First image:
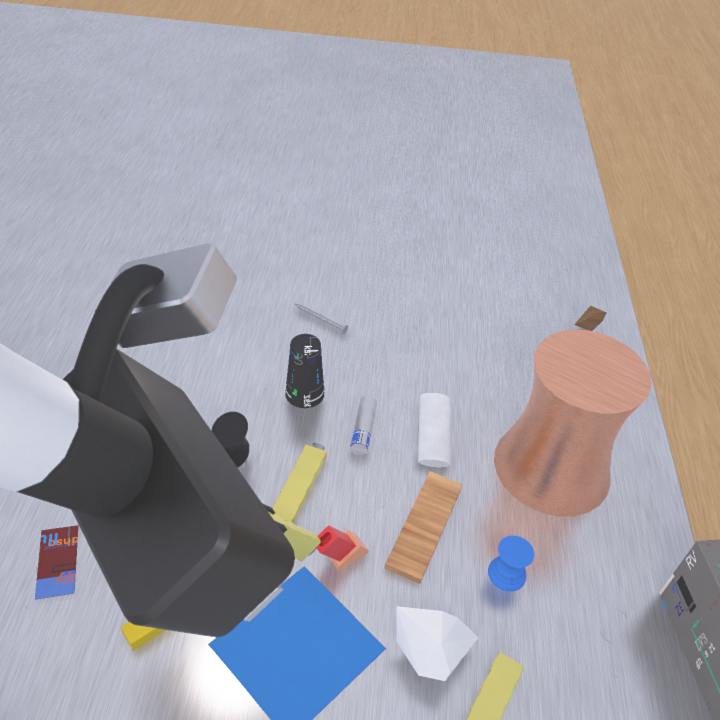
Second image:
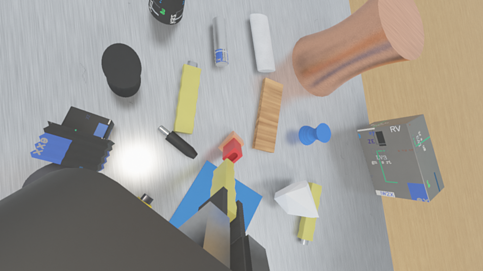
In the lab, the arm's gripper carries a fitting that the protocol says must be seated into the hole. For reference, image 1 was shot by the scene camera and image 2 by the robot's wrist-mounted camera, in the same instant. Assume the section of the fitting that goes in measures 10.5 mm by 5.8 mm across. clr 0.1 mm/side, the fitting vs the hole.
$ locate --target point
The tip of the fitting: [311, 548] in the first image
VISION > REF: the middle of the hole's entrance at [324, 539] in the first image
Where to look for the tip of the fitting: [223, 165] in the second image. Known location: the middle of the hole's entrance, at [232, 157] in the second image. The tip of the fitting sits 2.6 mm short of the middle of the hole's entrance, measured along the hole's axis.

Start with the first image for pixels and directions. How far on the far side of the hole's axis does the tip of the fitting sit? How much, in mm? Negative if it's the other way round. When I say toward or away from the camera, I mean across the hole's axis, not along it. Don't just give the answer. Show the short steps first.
The first image: tip at [311, 548], hole at [324, 539]
The second image: tip at [223, 165], hole at [232, 157]
Let g be the gap along the axis, d the offset away from the first image's camera, and s the offset downward in the first image
s ≈ 8.8 mm
In the first image it looks 5.4 mm out along the axis: 0.47 g + 0.88 d - 0.02 s = 5.4
In the second image it looks 6.8 mm out along the axis: 0.39 g - 0.35 d + 0.85 s = 6.8
Solving: g = 2.7 mm, d = 4.9 mm
Final answer: 4.9

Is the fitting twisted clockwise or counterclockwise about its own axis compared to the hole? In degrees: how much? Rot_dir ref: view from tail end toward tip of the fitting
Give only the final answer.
counterclockwise, 3 deg

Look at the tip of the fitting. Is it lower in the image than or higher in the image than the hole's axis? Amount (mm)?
lower, 8.8 mm
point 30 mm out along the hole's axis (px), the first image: [303, 529]
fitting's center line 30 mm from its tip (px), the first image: [289, 539]
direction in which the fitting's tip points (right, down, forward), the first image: [0.38, 0.39, 0.84]
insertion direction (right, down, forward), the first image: [0.38, 0.39, 0.84]
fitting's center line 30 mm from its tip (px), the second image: [223, 182]
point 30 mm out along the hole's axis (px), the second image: [233, 172]
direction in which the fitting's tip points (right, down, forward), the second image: [-0.06, -0.29, 0.95]
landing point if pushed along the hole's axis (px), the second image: [224, 164]
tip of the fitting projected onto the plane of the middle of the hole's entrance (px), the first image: [313, 549]

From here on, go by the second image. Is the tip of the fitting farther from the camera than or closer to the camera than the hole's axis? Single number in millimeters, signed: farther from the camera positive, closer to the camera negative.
6.7
